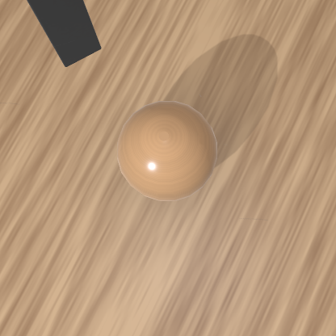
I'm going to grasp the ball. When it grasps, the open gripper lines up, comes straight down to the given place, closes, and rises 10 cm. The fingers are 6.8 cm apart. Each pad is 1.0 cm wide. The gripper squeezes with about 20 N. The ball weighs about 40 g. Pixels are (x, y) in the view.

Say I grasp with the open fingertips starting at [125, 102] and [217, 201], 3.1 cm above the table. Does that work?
Yes
